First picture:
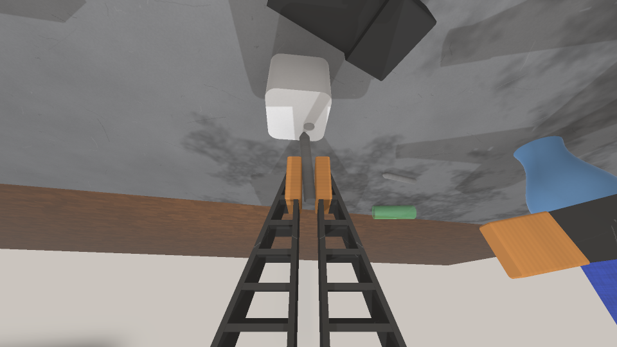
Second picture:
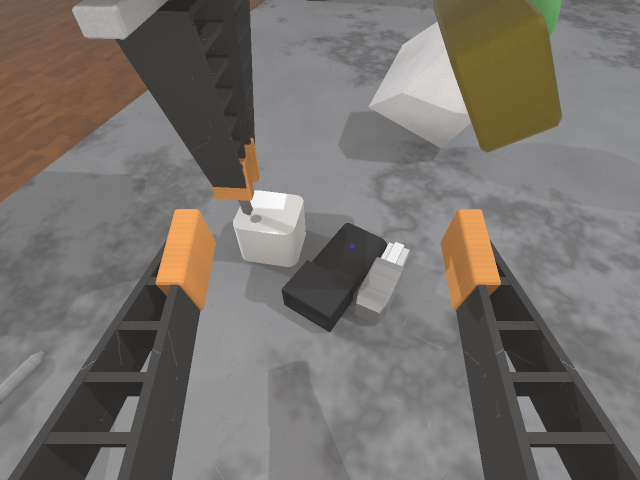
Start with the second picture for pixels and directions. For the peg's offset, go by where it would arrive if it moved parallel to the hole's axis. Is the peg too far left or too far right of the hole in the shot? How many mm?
Left, 3 mm
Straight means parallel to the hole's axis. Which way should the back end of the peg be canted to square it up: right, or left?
It should be canted right.
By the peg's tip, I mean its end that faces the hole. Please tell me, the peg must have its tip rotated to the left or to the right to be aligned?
To the left.
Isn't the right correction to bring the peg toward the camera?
Yes
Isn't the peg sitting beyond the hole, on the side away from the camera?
Yes
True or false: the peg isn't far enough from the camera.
False
